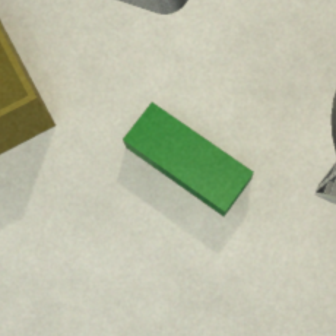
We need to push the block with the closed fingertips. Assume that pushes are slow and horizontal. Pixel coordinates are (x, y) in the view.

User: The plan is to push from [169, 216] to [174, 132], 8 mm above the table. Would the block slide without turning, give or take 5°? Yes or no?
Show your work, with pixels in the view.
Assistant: In the view, it goes mostly up.
The center of mass is at [188, 159].
The push's line passes left of the center of mass.
Pushing up, left of the center of mass, turns it clockwise.
Answer: No
